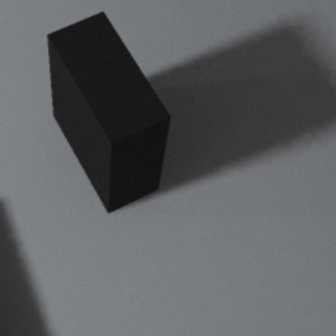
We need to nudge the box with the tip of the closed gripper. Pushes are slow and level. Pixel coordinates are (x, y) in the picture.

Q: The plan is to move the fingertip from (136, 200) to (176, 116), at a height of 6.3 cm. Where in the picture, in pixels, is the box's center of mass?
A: (105, 116)

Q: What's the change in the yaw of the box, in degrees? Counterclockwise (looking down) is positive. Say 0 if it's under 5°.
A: 38
